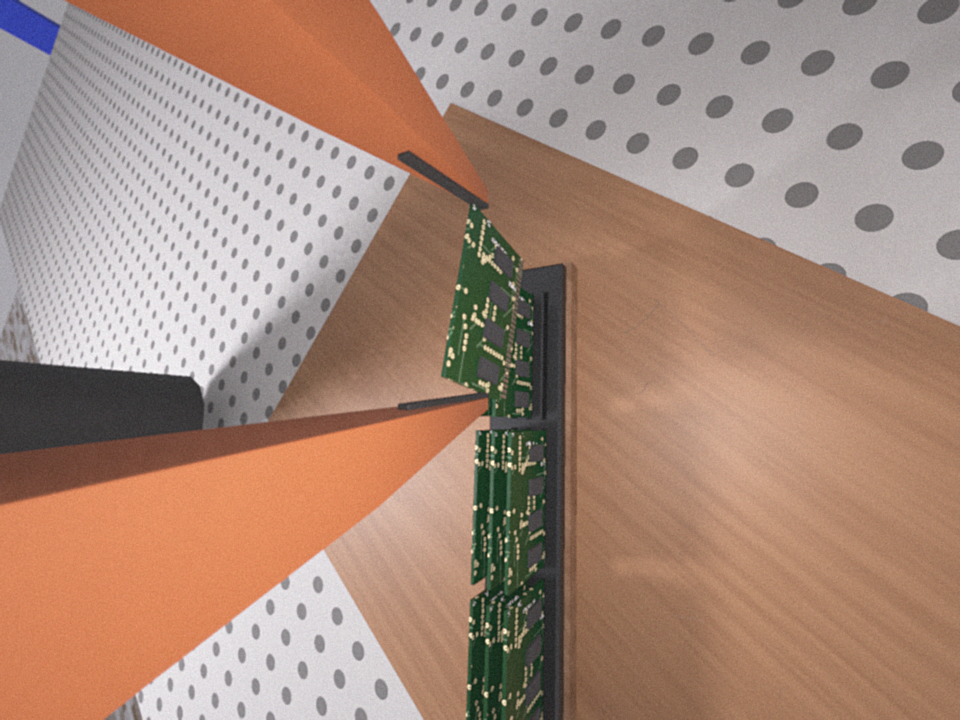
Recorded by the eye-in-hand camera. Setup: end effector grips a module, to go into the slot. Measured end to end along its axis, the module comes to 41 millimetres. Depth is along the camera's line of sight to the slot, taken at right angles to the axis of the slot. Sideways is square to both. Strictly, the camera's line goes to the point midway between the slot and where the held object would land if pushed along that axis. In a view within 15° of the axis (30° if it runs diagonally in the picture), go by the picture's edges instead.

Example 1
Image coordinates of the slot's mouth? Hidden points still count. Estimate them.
(544,354)
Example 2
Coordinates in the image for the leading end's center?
(513,328)
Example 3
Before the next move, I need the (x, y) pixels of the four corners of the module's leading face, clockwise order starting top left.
(520,263), (523,262), (505,400), (502,400)
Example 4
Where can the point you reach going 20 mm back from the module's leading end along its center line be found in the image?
(489,309)
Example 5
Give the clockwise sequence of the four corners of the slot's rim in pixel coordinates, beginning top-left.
(543,294), (547,293), (545,417), (541,417)
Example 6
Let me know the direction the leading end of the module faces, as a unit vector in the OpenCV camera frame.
[0.50, 0.28, 0.82]
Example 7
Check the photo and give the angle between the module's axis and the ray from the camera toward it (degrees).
33
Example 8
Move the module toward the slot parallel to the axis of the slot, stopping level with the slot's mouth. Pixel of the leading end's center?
(546,343)
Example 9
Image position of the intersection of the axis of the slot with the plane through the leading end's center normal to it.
(510,341)
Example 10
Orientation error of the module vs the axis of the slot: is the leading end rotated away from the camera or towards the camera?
towards
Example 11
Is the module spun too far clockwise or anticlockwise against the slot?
clockwise
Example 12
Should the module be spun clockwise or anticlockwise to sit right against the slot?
anticlockwise
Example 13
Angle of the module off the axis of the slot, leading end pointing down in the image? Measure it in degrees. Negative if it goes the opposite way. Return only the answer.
8
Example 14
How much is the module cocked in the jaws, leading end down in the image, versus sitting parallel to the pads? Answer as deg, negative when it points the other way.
16
